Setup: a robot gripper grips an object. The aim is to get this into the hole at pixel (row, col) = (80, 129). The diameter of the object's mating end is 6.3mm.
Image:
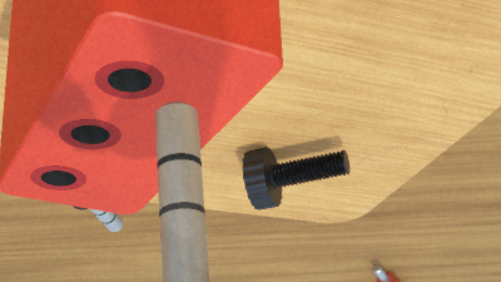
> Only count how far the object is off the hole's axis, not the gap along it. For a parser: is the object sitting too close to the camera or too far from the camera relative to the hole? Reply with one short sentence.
It is too close to the camera.
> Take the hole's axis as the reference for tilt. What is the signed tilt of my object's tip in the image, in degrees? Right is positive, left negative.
-3°
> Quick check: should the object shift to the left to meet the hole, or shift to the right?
It should shift to the left.
